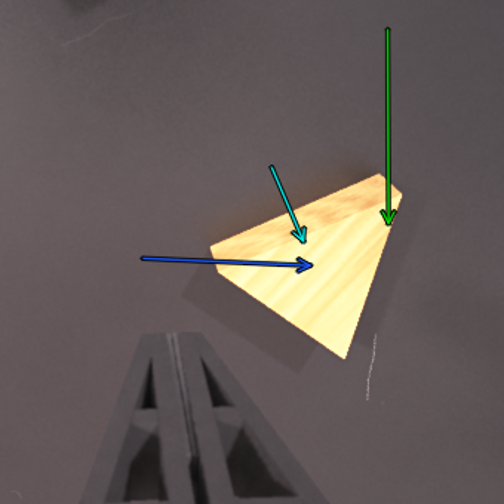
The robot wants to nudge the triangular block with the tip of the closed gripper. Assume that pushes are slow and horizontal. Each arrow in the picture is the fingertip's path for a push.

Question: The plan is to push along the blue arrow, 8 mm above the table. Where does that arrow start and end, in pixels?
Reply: From (142, 258) to (310, 265)

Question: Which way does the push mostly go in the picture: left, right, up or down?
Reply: right

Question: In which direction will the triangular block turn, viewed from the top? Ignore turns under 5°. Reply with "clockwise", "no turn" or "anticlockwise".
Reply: no turn
